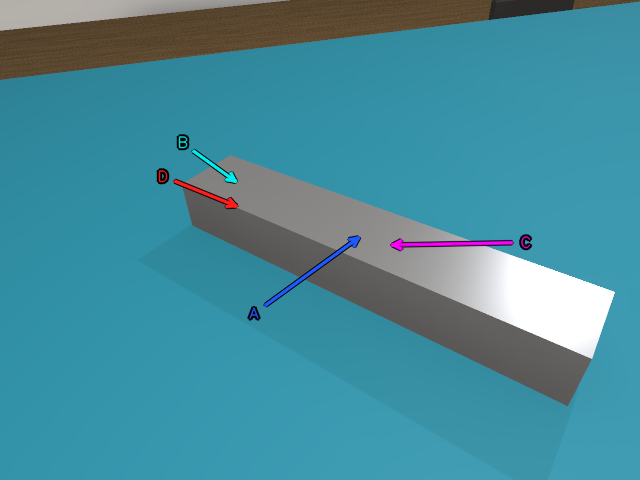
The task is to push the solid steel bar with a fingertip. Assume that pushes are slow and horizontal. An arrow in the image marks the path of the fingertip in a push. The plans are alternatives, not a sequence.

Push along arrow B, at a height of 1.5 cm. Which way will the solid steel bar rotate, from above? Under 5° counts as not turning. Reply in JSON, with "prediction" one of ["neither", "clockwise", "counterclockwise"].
{"prediction": "neither"}

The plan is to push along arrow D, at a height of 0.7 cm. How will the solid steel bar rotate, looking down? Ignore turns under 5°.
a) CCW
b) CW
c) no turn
c
